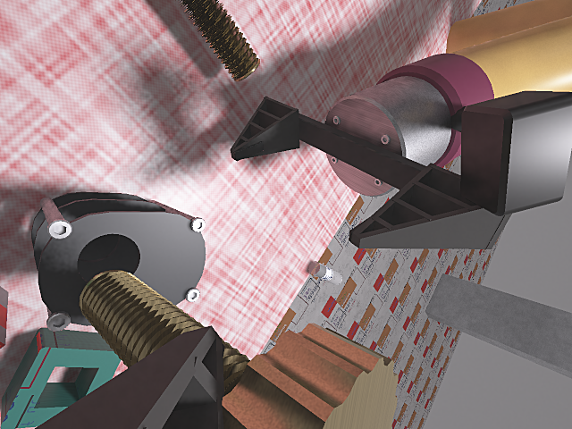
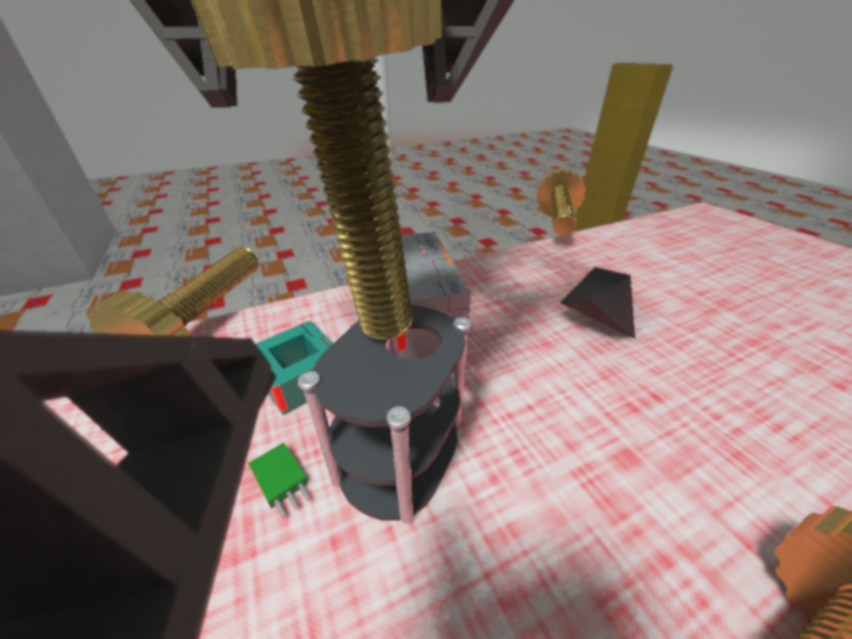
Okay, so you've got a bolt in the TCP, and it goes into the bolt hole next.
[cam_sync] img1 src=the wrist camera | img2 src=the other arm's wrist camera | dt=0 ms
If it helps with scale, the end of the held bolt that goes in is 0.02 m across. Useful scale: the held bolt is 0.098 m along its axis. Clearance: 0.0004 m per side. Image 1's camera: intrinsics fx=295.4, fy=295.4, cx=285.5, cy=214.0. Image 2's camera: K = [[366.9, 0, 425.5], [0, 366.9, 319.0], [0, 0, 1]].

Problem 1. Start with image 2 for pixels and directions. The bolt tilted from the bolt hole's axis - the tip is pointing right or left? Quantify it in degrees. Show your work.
Tip at [386, 322]
50 mm back along its center line: [361, 194]
If it were straight, that would be at [374, 185]
The difference has a component of 13.2 px left
At about 3.52 px/mm, that's 13.2 / 3.52 = 3.8 mm
Its rear end leans asin(3.8 / 50) = 4° that way, so its tip points right
Final answer: Right, 4°
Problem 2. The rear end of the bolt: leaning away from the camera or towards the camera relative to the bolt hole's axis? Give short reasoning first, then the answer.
If it were straight, the bolt would be seen about 53° from end-on
It's seen about 47° from end-on
Its rear end leans 53 - 47 = 6° towards the camera, so its tip points away from the camera
Final answer: Towards
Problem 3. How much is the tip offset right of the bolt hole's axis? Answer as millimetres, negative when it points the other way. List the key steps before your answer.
Tip at [386, 322], bolt hole at [413, 339]
Gap along the axis ≈ 3.7 mm
Pushed straight in, it lands at [387, 329]
Its miss has a component of 25.3 px left
Scale that way ≈ 2.69 px/mm
Offset = 25.3 / 2.69 = 9.4 mm
Final answer: -9.4
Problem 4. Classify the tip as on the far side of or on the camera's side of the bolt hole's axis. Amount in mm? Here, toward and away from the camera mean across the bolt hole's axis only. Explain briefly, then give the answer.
Image 2: tip at [386, 322], bolt hole at [413, 339]
Image 1: tip at [109, 294], bolt hole at [110, 260]
Let g be the gap along the axis, d the offset away from image 2's camera, and s the offset to the right in image 2
s ≈ -9.4 mm
In image 2 it looks 6.9 mm out along the axis: 0.77 g + 0.64 d + 0.03 s = 6.9
In image 1 it looks -7.0 mm across the axis (right is positive): -1.0 d + 0.02 s = -7.0
Solving: g = 3.7 mm, d = 6.8 mm
Final answer: Far side, 6.8 mm
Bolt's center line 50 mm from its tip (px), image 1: [181, 359]
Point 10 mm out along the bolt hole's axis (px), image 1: [117, 269]
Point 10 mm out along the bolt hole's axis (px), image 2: [412, 317]
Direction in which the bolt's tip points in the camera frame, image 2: [0.07, 0.72, 0.69]
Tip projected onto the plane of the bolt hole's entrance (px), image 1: [107, 290]
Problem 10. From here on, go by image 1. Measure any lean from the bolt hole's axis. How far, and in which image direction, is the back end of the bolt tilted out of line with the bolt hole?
8° to the right
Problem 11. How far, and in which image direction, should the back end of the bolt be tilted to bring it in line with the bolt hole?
8° to the left
